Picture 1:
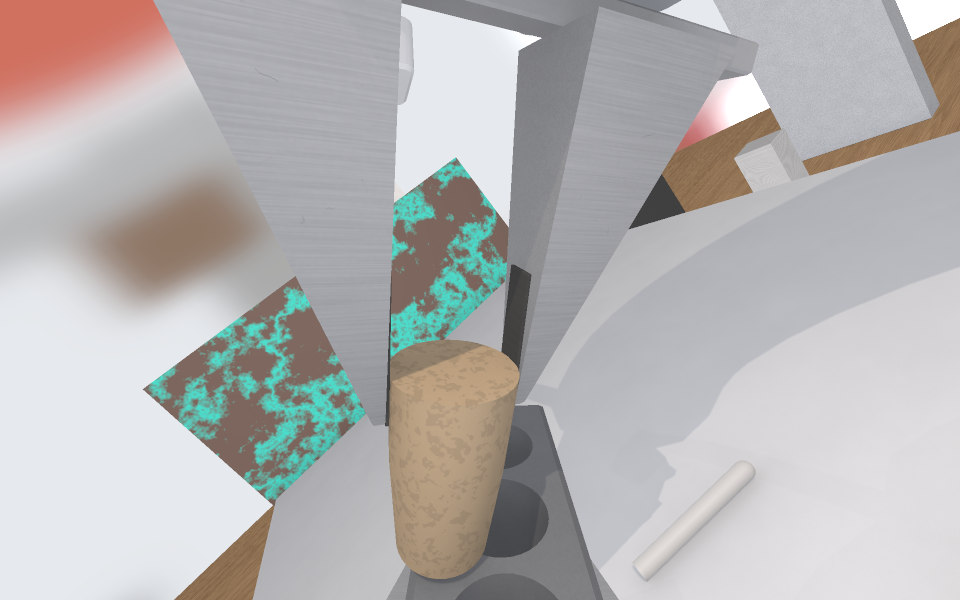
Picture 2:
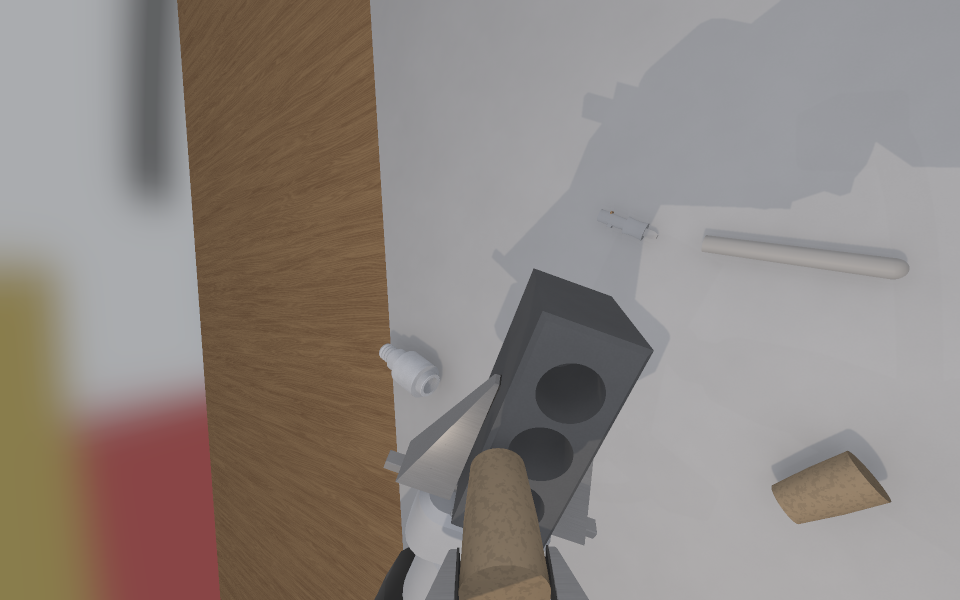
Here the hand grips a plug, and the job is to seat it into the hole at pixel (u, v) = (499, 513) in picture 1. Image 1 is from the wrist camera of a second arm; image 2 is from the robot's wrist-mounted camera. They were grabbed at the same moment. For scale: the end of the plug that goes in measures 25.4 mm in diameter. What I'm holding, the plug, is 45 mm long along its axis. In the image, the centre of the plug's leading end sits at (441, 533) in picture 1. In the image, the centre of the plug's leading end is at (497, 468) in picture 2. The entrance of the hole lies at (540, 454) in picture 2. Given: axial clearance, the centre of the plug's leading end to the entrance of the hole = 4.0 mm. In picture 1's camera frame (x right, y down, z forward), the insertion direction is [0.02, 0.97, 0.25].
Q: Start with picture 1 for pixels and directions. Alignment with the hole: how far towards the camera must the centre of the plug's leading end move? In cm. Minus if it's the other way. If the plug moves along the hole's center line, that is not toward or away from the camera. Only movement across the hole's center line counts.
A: -0.91
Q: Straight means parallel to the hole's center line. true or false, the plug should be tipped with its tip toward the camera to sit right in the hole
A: true
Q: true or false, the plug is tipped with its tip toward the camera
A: false
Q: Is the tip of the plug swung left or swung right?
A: It's swung left.
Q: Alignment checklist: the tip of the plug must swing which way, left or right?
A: right
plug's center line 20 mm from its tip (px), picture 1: (446, 466)
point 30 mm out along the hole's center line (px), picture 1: (498, 413)
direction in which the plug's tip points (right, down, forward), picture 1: [-0.09, 0.95, 0.30]
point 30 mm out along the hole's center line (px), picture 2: (546, 519)
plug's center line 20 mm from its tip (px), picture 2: (500, 515)
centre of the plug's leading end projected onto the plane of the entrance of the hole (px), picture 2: (498, 461)
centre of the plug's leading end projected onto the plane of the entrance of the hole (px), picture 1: (442, 547)
